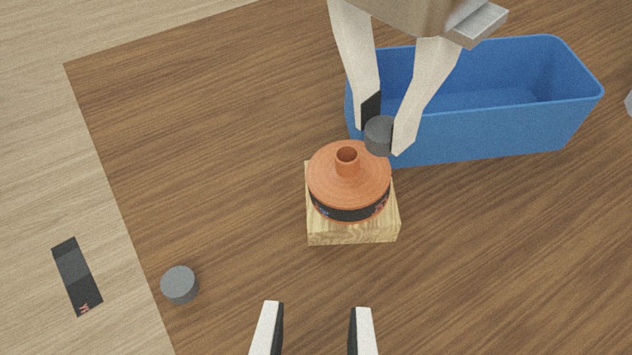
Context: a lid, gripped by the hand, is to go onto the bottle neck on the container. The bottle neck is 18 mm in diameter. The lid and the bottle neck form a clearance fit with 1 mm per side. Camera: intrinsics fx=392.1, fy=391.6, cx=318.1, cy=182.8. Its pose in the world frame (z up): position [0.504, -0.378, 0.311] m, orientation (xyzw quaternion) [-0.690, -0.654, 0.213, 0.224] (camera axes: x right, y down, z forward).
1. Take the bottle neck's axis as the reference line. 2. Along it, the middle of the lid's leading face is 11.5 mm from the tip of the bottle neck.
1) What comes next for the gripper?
Tilt the lid's back end 2° away from the camera, pivoting on its leading end. Shift the lid 24.2 mm left and 0.9 mm away from the camera. Then slide it straight on.

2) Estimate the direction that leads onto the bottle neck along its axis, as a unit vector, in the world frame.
[0.00, 0.10, -0.99]

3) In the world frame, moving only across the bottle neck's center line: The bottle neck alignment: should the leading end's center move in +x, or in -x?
-x

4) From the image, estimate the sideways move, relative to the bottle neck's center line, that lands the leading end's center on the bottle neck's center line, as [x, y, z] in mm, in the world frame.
[-3.6, -23.8, -2.4]
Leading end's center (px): [382, 143]
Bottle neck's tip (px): [346, 154]
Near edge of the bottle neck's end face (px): [346, 164]
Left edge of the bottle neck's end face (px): [334, 154]
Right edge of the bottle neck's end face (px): [359, 153]
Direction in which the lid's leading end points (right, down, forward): [0.10, 0.55, 0.83]
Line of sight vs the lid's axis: 39°
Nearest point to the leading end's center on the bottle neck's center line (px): [346, 143]
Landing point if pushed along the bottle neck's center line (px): [381, 154]
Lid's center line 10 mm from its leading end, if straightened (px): [382, 133]
